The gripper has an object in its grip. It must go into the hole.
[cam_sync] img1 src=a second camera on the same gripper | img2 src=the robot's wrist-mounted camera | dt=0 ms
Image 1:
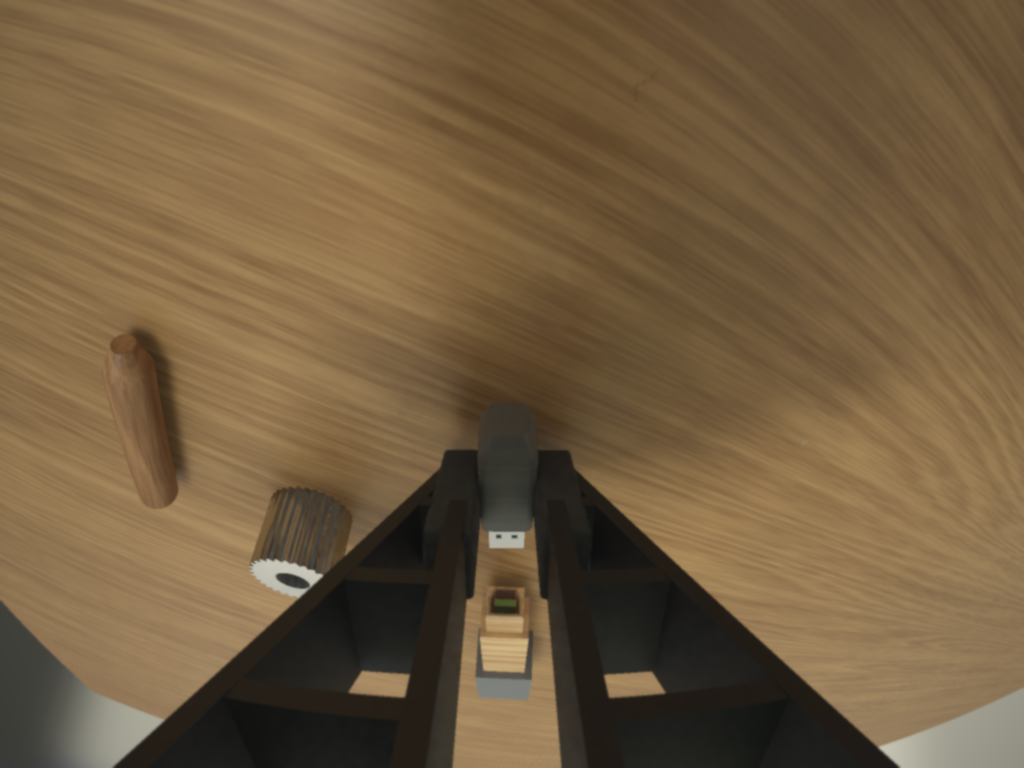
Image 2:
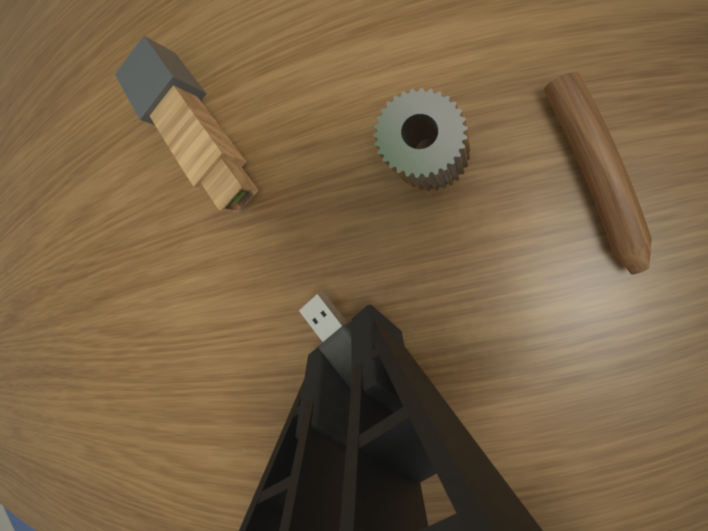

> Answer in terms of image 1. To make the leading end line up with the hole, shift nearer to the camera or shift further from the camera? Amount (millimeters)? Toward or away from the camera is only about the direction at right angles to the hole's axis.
Nearer, 0.2 mm

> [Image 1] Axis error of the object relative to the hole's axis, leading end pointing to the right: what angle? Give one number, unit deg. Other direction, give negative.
0

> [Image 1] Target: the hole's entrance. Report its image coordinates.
[505, 601]

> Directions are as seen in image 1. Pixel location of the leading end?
[506, 535]

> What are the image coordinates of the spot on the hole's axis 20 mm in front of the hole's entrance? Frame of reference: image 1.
[505, 573]

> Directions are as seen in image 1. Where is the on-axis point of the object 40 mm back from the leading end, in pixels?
[508, 426]

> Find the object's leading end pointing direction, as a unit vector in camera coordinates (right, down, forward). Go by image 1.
[-0.01, 0.70, 0.71]

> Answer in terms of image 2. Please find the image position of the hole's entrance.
[239, 200]

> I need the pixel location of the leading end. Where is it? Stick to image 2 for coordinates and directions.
[313, 300]

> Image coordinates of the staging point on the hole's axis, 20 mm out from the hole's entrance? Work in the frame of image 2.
[273, 246]

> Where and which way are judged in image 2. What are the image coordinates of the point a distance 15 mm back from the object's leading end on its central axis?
[343, 340]

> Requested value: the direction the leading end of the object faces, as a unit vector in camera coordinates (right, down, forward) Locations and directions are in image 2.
[-0.61, -0.77, 0.18]

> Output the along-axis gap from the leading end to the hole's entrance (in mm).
41.0 mm

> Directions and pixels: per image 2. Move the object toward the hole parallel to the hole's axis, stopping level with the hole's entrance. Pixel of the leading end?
[239, 200]

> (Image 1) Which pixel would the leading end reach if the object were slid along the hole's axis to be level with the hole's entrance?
[505, 601]
